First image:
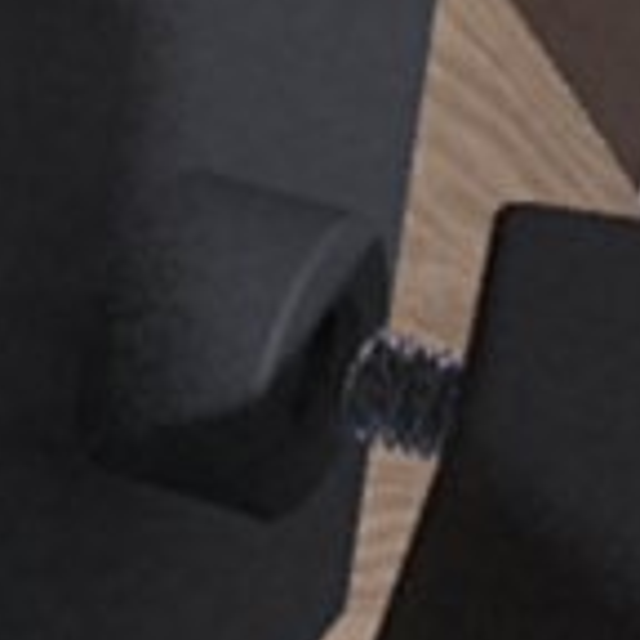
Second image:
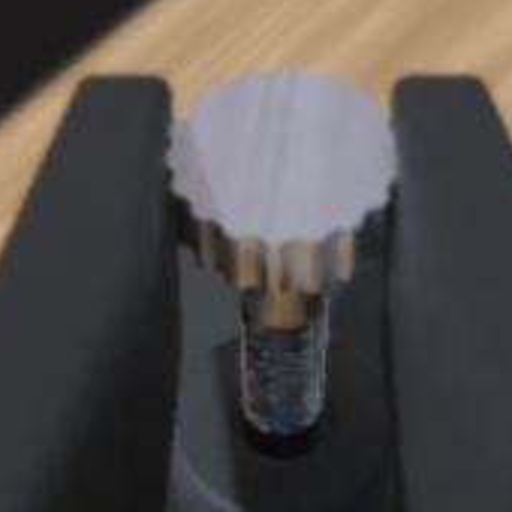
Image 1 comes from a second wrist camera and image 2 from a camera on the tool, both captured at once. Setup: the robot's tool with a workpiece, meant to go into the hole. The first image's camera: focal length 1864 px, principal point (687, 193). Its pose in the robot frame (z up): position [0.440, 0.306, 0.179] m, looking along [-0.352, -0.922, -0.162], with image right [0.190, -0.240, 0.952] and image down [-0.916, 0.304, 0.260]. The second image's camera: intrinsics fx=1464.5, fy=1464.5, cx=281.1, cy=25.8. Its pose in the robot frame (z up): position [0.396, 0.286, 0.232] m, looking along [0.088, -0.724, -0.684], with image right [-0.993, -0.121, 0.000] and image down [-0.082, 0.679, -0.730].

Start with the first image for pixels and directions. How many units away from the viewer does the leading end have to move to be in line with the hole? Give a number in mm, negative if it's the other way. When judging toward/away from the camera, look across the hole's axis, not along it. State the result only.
0.0

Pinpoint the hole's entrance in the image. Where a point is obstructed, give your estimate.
(326, 369)

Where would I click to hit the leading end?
(362, 381)

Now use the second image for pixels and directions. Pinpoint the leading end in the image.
(283, 401)

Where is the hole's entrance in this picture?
(282, 415)

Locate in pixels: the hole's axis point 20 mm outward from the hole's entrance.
(283, 206)

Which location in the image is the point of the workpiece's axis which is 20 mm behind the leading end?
(283, 185)

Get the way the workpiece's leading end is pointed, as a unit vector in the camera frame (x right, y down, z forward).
[0.00, 0.73, 0.68]

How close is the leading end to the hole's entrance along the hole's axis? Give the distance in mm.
1.7 mm

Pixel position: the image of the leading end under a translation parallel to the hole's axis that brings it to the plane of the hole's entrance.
(283, 416)

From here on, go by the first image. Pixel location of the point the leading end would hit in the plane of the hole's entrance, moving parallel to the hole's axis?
(325, 370)
